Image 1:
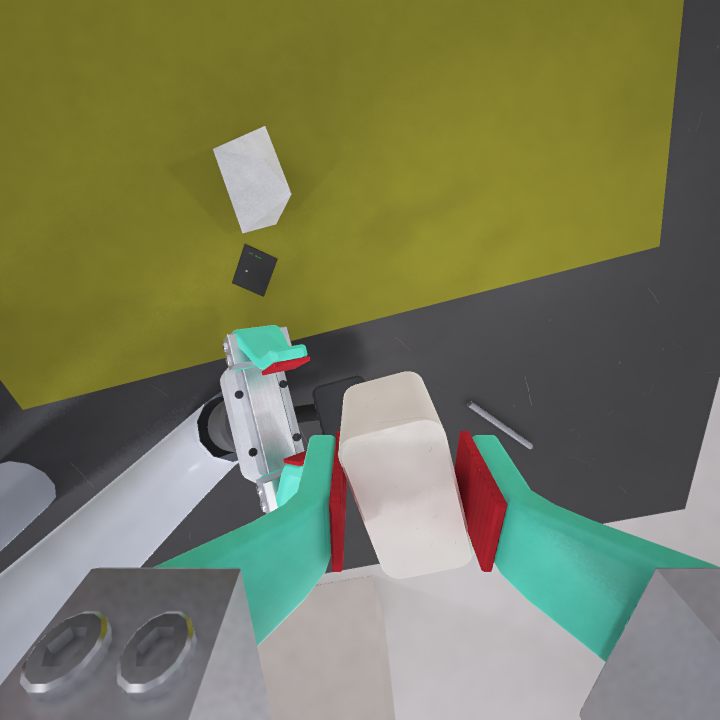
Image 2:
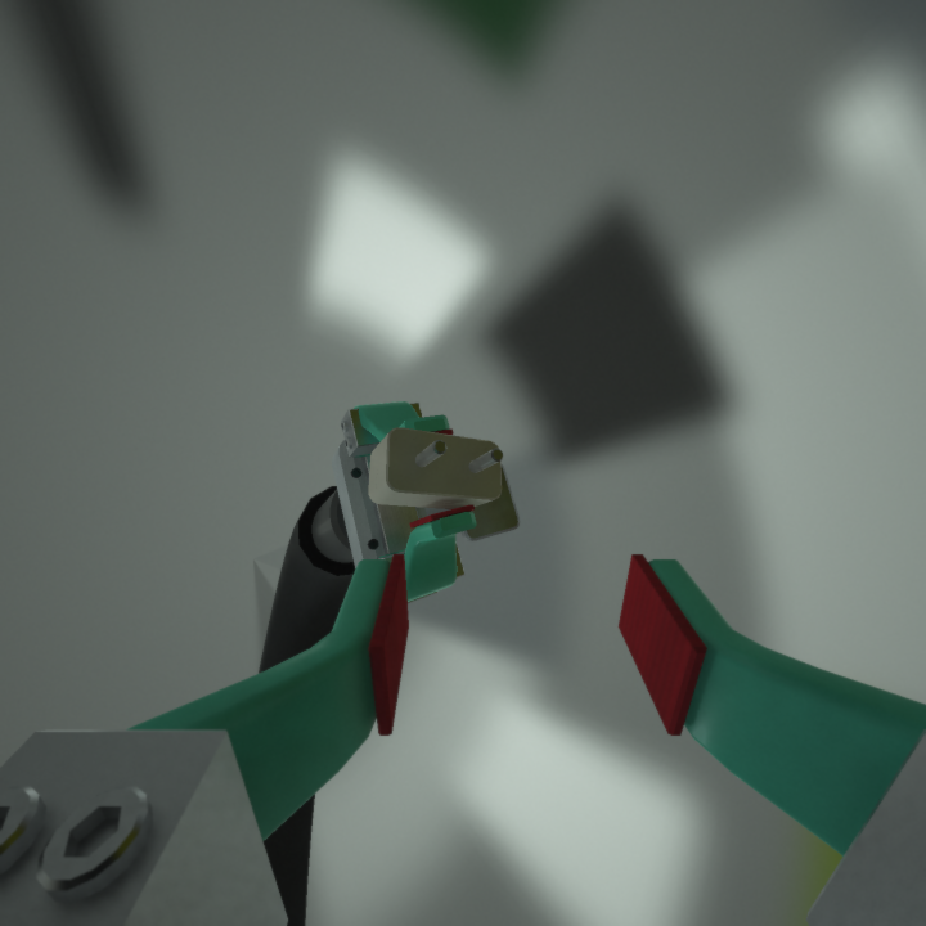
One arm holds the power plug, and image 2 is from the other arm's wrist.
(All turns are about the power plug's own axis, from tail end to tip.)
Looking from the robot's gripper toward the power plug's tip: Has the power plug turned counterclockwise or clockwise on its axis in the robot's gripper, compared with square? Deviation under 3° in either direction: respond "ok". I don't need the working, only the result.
Counterclockwise
